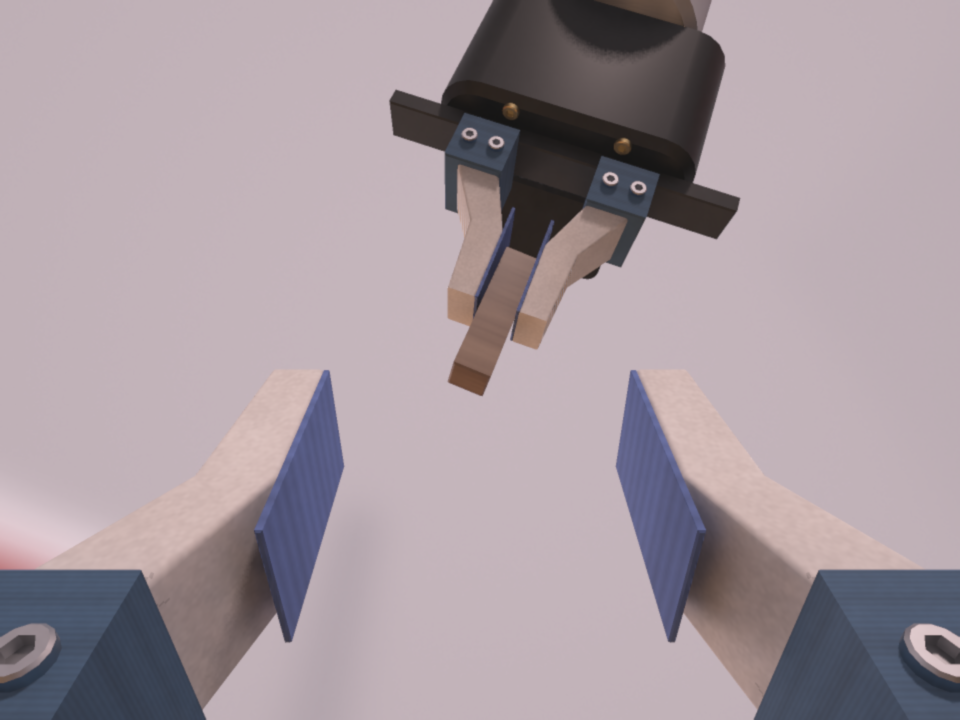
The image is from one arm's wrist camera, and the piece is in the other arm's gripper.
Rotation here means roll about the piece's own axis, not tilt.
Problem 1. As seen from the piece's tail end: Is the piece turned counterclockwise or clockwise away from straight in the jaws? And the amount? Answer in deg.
counterclockwise, 5 deg
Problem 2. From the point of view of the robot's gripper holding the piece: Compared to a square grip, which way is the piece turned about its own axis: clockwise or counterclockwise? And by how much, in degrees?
counterclockwise, 5 deg
